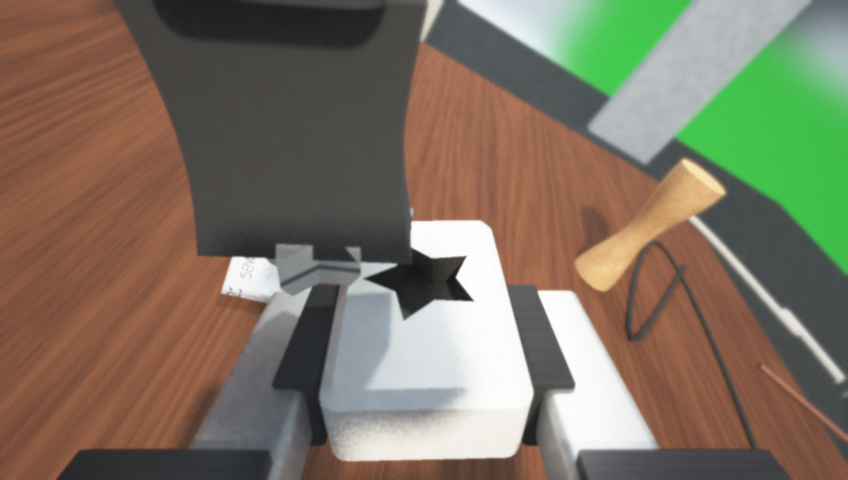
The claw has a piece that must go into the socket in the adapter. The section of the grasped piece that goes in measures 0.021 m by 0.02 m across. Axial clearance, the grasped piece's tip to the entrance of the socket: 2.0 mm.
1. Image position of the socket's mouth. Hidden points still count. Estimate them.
(423,277)
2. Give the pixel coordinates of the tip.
(316,265)
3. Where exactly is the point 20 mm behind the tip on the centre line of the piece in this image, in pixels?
(305,170)
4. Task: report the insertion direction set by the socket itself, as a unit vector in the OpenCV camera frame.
[0.00, 0.80, 0.59]
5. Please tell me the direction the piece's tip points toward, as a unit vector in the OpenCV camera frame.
[-0.07, 0.78, 0.62]
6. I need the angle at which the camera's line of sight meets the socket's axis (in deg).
48.5
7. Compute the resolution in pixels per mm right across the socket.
5.3
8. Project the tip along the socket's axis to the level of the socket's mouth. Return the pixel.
(318,273)
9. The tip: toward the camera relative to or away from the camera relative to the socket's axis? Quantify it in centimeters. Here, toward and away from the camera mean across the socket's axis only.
0.42 cm away
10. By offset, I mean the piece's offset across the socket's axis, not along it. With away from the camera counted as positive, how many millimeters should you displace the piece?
-4.2 mm
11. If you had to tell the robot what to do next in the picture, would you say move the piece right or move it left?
I'd say move it right.
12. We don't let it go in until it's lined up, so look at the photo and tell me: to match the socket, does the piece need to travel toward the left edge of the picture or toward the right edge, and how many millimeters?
Toward the right edge, 19.3 mm
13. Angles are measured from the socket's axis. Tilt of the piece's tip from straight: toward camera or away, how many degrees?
Away, 2.8°
